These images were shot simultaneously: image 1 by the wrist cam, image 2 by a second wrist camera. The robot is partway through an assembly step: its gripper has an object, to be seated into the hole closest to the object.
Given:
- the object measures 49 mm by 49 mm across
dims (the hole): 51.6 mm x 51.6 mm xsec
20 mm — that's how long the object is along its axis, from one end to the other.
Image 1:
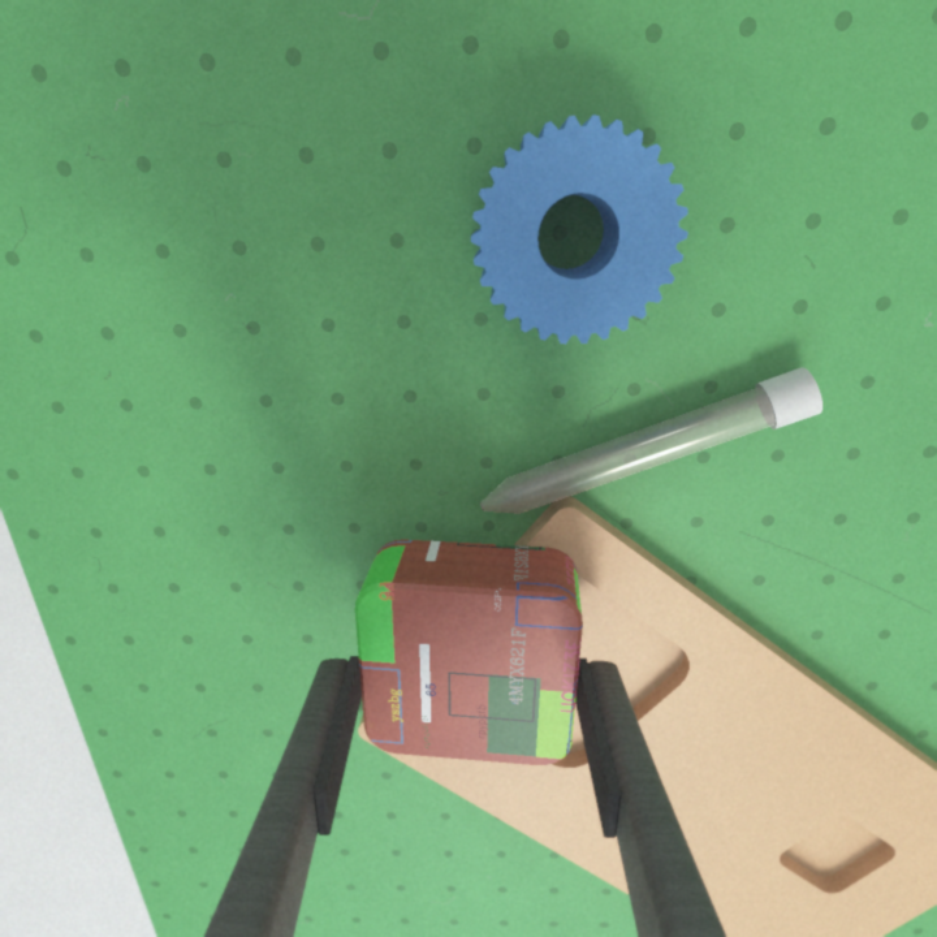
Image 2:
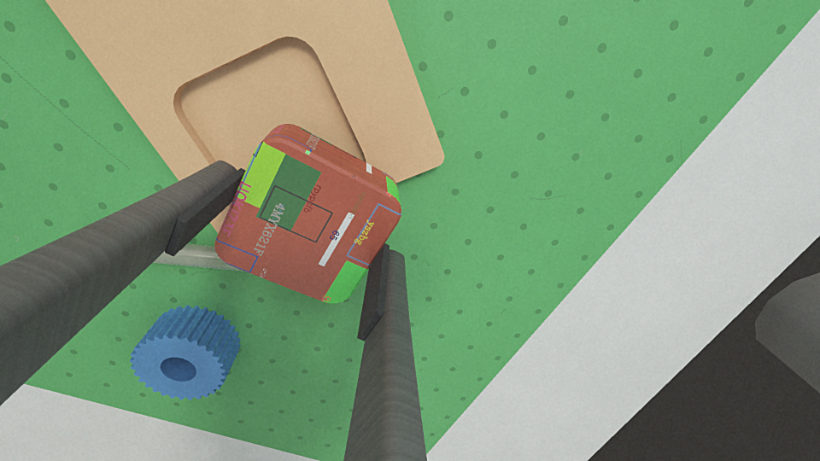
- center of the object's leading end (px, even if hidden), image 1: (474, 625)
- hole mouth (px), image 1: (561, 675)
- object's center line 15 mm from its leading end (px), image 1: (468, 666)
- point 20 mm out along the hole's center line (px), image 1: (569, 734)
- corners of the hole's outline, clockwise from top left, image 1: (548, 554), (704, 664), (572, 777), (424, 686)
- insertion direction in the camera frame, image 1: [0.05, -0.38, 0.92]
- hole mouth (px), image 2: (274, 137)
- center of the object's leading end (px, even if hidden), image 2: (315, 206)
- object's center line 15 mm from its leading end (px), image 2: (310, 224)
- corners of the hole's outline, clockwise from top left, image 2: (161, 94), (303, 26), (374, 175), (251, 225)
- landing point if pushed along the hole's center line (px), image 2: (316, 204)
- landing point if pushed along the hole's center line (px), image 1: (474, 622)
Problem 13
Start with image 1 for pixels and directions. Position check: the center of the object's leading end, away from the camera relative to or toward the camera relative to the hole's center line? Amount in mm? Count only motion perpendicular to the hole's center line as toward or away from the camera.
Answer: 17.4 mm toward
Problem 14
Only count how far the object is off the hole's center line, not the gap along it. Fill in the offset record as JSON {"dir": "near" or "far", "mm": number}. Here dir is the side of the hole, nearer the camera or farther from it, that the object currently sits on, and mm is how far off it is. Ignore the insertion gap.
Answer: {"dir": "near", "mm": 17.4}
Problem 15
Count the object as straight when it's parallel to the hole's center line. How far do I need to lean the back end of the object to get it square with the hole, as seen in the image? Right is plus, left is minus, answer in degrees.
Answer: 3°
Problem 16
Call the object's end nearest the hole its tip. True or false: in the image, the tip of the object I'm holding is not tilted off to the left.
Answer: True
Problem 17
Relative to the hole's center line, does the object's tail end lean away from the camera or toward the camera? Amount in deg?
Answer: 1° away
